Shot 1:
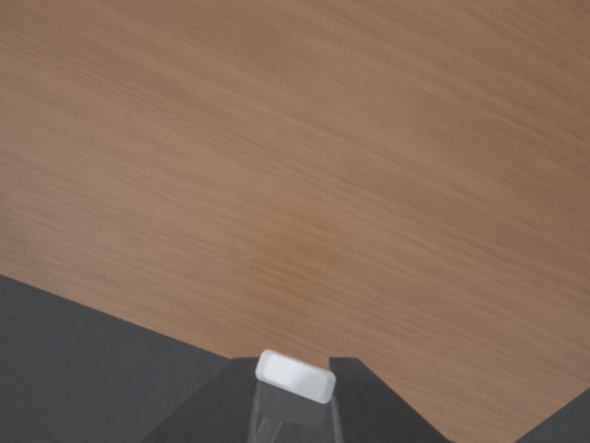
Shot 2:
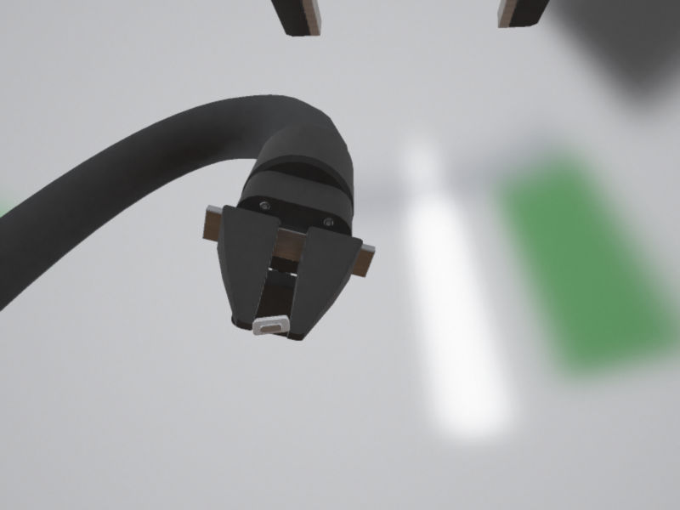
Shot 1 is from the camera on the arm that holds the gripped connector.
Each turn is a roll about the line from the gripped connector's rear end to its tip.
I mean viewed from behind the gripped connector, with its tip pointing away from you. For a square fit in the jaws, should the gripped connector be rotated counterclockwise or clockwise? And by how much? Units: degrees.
Counterclockwise, 19 degrees
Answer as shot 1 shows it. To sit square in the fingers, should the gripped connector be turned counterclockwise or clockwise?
Counterclockwise
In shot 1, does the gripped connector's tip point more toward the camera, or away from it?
Away
